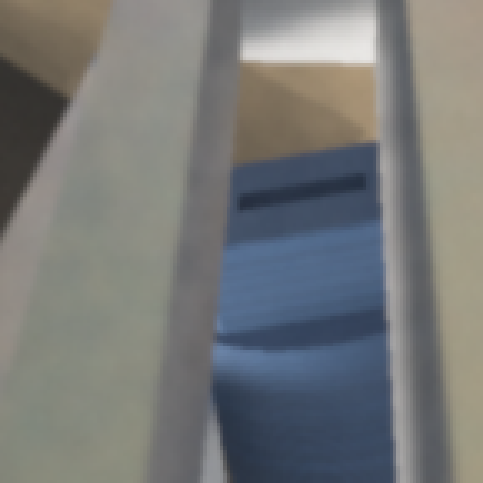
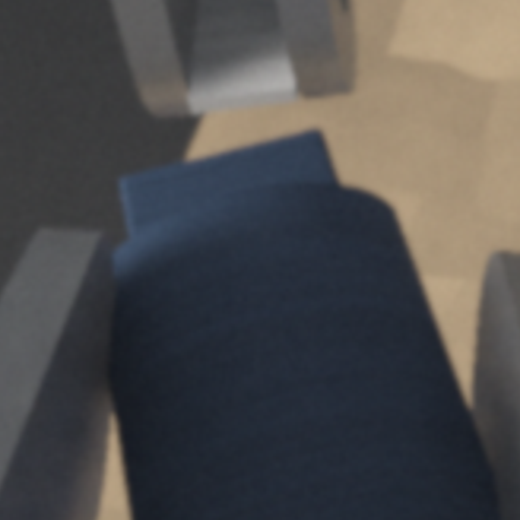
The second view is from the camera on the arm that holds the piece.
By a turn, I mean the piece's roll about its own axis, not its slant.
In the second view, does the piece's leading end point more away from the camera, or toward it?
Away

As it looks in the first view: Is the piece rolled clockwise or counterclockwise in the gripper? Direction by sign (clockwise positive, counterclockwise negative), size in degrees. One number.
11
